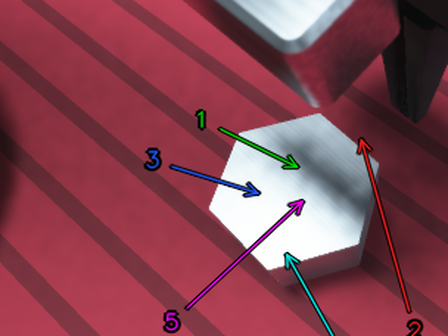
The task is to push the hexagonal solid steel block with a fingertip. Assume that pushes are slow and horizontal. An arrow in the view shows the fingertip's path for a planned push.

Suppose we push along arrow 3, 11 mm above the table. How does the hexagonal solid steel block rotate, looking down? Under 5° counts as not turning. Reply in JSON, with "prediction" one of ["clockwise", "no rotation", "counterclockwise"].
{"prediction": "no rotation"}

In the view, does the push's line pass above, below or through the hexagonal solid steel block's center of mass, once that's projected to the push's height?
Through it

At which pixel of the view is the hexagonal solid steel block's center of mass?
(300, 200)

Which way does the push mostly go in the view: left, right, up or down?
right

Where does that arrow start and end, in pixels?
From (171, 166) to (258, 193)
